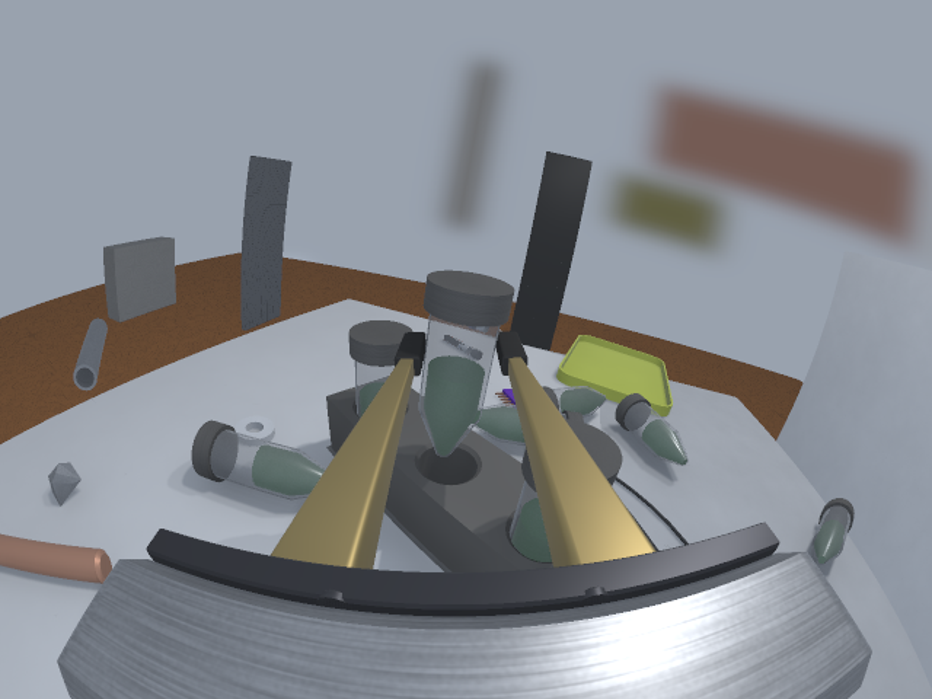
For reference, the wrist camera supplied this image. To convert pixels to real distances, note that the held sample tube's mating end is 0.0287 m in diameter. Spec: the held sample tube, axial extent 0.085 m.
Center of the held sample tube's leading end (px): (443, 452)
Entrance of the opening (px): (448, 461)
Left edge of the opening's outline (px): (418, 457)
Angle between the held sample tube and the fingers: 88°
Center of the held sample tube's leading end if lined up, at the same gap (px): (449, 455)
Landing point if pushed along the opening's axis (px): (442, 458)
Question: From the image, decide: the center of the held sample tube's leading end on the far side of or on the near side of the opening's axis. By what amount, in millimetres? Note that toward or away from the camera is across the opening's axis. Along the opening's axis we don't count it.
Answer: Far side, 2 mm
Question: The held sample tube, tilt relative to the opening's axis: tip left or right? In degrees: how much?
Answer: Left, 3°
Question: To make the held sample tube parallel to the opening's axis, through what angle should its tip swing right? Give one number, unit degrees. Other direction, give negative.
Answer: 3
